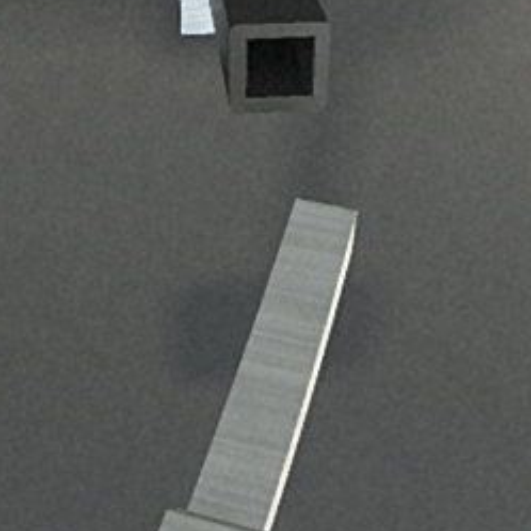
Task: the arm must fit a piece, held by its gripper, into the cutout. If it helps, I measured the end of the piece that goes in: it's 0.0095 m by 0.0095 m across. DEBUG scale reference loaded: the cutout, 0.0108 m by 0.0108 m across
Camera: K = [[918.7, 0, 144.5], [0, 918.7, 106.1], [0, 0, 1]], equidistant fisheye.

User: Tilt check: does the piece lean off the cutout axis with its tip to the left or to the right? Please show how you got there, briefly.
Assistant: Tip at (325, 222)
50 mm back along its center line: (232, 514)
If it were straight, that would be at (396, 484)
The difference has a component of 172.1 px to the left
At about 8.4 px/mm, that's 172.1 / 8.4 = 20.5 mm
Its back end leans asin(20.5 / 50) = 24° that way, so its tip points to the right
Final answer: right
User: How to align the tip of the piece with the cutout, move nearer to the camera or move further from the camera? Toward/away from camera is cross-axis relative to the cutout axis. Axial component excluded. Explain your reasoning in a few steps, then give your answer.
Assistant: Tip at (325, 222), cutout at (279, 68)
Gap along the axis ≈ 18.4 mm
Pushed straight in, it lands at (305, 157)
Its miss has a component of 92.1 px further from the camera
Scale that way ≈ 5.09 px/mm
Offset = 92.1 / 5.09 = 18.1 mm
Final answer: nearer
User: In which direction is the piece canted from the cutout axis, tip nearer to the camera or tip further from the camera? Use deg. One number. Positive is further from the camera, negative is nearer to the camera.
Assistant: -5
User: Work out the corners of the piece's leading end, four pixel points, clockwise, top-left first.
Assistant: (300, 199), (354, 209), (349, 245), (297, 234)
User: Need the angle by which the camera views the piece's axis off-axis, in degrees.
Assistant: 50 degrees
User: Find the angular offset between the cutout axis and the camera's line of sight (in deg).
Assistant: 29 degrees
